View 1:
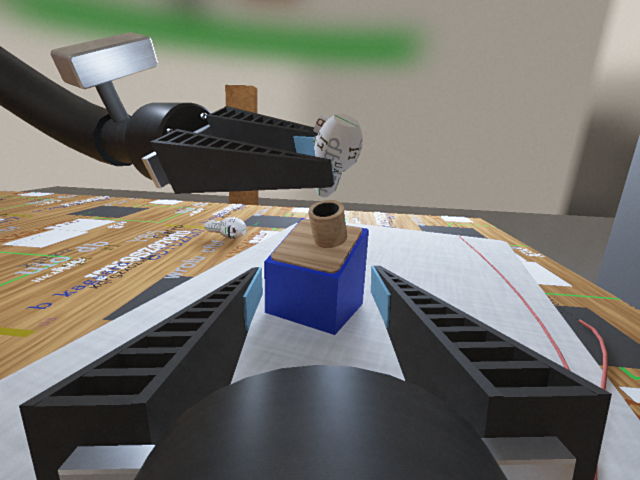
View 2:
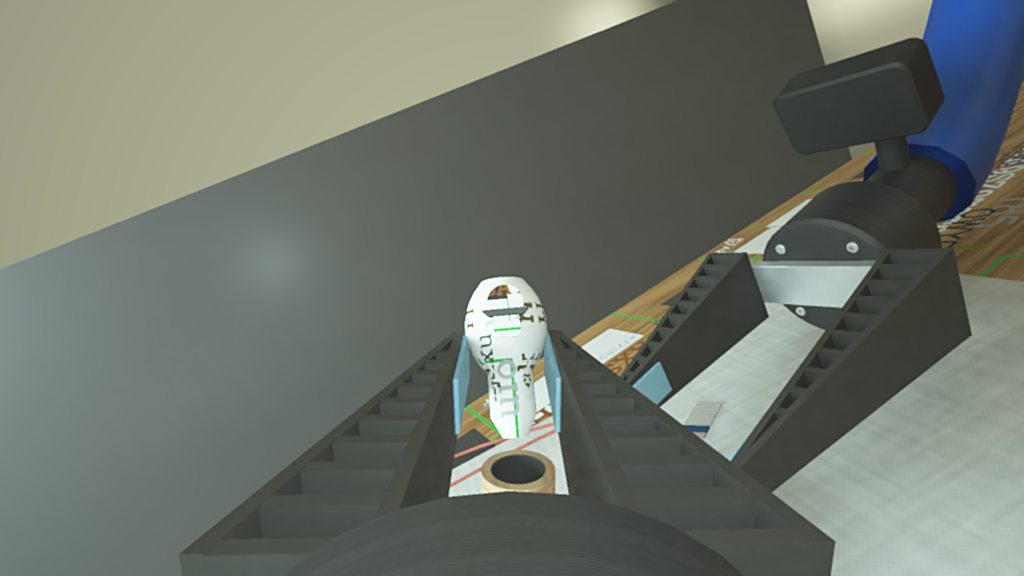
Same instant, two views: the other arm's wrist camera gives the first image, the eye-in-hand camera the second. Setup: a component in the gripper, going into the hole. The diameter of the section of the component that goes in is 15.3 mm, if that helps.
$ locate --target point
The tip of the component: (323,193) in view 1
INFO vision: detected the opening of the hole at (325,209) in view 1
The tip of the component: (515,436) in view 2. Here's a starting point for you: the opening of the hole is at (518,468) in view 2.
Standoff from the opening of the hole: 12.1 mm
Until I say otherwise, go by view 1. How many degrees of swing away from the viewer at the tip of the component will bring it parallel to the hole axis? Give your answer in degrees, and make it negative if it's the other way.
-10
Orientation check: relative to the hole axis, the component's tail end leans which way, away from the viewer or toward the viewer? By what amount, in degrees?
Toward, 10°
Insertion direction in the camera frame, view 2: [0.01, 0.98, 0.22]
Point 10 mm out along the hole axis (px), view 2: (517,441)
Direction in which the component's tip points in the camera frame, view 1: [-0.24, 0.68, 0.69]
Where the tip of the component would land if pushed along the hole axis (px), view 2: (516,469)
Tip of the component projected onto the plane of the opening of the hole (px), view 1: (325,208)
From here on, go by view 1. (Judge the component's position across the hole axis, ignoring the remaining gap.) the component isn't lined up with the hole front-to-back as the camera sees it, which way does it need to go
forward, toward the camera
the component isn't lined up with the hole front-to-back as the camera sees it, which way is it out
back, away from the camera
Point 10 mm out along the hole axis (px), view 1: (323,196)
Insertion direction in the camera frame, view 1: [0.15, 0.79, 0.60]
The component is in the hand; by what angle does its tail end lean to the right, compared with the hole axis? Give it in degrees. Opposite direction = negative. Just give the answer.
22
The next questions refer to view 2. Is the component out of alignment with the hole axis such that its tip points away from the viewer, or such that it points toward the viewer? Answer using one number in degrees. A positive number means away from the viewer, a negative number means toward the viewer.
-23
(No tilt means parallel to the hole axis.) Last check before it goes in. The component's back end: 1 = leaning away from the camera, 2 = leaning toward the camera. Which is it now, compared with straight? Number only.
1
